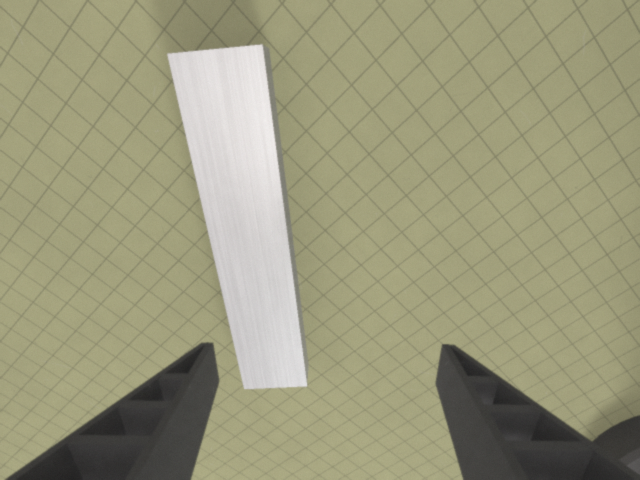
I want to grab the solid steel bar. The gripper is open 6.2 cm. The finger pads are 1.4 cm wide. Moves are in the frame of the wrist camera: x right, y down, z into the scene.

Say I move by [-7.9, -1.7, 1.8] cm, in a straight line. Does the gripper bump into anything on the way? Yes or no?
No
